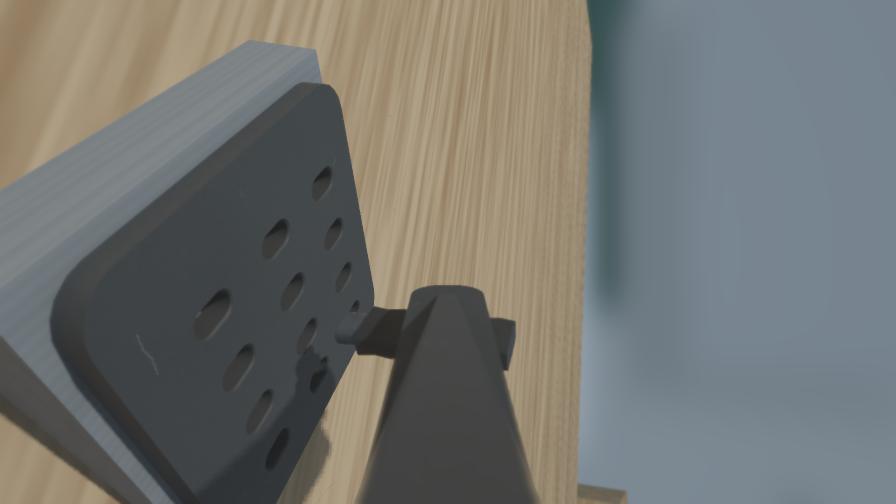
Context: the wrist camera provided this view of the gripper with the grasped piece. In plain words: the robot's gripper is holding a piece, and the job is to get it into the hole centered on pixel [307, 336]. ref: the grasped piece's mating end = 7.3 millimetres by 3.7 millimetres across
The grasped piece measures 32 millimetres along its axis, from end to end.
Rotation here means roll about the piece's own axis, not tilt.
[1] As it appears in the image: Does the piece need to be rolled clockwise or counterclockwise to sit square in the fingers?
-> Clockwise

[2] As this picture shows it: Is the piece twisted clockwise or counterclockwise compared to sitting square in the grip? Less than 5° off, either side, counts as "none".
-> Counterclockwise

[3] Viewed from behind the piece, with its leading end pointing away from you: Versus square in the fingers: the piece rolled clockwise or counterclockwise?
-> Counterclockwise
